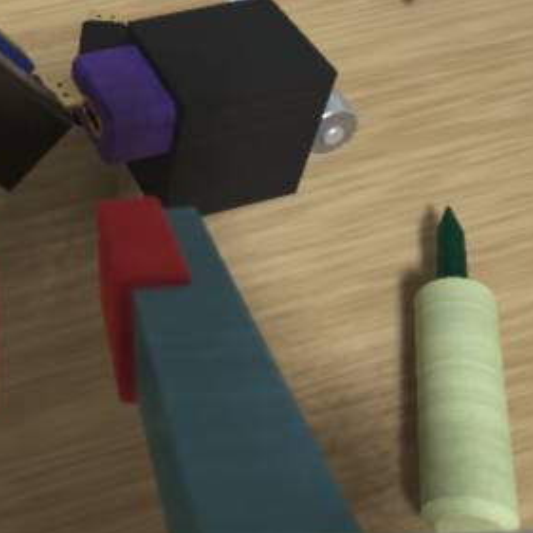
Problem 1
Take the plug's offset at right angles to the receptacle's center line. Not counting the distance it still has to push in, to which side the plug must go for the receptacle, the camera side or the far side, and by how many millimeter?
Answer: To the camera side, 2.8 mm.
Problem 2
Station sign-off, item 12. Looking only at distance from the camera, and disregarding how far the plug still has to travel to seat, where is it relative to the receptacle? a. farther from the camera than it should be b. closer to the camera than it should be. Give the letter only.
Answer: a
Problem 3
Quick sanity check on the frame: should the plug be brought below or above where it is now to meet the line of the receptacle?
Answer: Below
